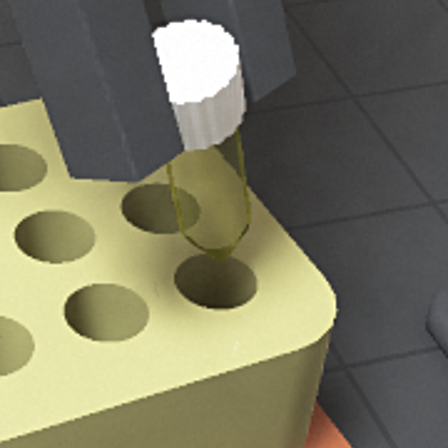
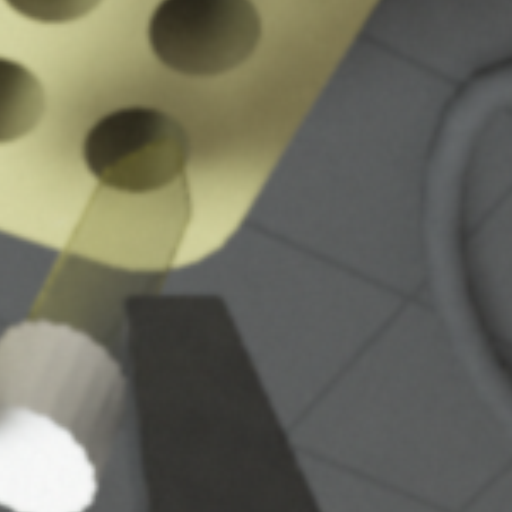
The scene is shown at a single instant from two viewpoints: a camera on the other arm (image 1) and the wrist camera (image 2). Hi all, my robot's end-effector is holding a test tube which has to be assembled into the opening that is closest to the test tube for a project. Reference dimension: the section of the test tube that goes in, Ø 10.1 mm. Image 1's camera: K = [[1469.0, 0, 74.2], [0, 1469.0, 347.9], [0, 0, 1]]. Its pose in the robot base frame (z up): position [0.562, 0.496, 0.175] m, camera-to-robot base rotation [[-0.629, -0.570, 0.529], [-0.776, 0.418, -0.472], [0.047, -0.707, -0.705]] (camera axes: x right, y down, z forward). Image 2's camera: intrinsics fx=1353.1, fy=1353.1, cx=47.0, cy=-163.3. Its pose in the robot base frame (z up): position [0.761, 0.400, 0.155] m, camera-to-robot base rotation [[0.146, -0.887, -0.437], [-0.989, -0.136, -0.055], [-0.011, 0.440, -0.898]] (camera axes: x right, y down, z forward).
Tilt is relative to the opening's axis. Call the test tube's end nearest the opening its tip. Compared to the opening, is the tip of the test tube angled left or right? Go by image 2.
Right.
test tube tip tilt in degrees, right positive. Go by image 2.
20.6
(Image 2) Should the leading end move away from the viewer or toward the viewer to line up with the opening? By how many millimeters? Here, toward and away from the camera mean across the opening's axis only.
Away, 2 mm
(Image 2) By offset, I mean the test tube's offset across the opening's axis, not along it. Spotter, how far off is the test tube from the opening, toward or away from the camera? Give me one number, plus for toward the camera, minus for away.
+2 mm
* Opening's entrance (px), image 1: (216, 280)
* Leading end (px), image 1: (221, 253)
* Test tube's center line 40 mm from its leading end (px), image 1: (188, 75)
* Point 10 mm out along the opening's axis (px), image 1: (224, 227)
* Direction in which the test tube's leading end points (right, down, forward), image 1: [0.18, 0.48, 0.86]
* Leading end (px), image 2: (169, 146)
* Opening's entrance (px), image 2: (136, 150)
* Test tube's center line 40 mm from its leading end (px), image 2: (34, 435)
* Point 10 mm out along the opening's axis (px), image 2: (141, 212)
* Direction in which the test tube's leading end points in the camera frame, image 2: [0.36, -0.42, 0.83]
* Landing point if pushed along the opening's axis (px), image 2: (168, 136)
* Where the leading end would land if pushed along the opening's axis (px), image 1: (219, 262)
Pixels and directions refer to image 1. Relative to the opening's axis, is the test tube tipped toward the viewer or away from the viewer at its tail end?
Toward
